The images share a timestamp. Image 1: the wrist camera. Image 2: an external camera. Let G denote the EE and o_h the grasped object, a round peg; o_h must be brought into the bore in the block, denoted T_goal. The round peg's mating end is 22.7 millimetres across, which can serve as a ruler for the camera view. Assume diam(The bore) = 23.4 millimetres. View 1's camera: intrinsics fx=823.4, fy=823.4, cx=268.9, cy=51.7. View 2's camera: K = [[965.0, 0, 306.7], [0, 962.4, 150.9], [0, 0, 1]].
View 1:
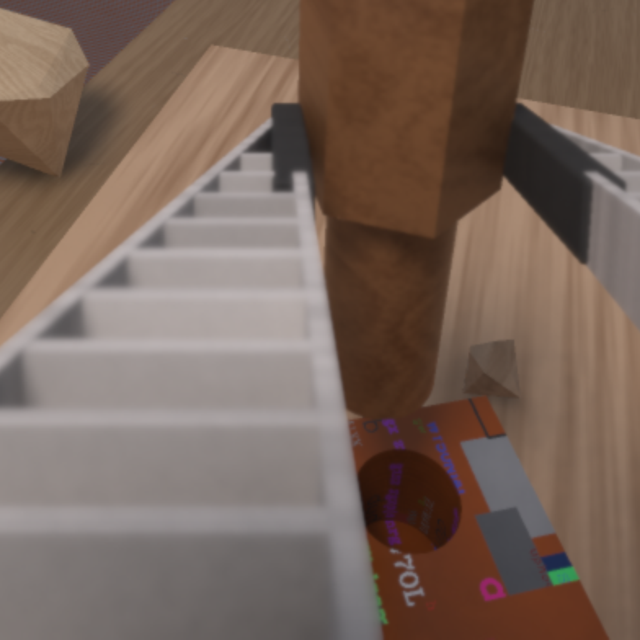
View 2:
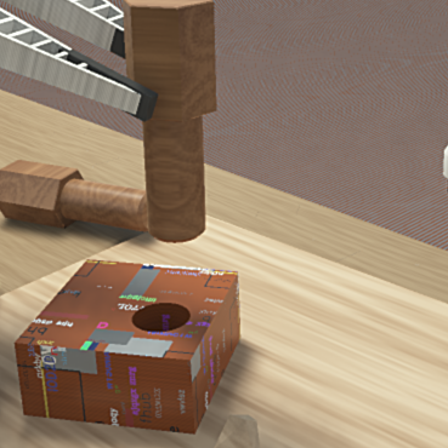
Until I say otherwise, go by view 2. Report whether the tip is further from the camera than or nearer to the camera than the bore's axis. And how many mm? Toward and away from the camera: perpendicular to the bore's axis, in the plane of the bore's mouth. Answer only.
Further, 5.4 mm
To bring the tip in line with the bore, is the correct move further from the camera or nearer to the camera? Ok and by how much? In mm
Nearer, 5.4 mm
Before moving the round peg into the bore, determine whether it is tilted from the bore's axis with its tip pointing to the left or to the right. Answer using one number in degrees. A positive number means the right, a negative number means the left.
-1
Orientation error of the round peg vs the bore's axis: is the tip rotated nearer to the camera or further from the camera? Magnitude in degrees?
Nearer, 1°
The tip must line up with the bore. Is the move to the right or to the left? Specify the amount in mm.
Left, 8.4 mm
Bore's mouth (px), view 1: [406, 498]
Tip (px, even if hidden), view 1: [375, 376]
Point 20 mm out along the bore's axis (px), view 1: [416, 440]
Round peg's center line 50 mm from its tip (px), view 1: [394, 177]
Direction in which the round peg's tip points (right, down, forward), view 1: [0.00, 0.87, 0.50]
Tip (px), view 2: [177, 232]
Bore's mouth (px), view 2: [161, 317]
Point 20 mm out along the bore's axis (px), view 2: [158, 272]
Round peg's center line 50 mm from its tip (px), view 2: [172, 112]
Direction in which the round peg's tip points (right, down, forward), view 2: [-0.01, 0.94, 0.34]
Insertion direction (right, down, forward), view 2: [0.01, 0.94, 0.35]
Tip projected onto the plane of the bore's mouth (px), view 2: [181, 308]
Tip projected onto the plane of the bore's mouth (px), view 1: [363, 479]
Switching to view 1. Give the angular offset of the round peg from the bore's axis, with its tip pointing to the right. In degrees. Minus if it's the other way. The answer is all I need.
1
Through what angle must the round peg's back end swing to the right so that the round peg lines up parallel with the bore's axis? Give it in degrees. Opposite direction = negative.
1
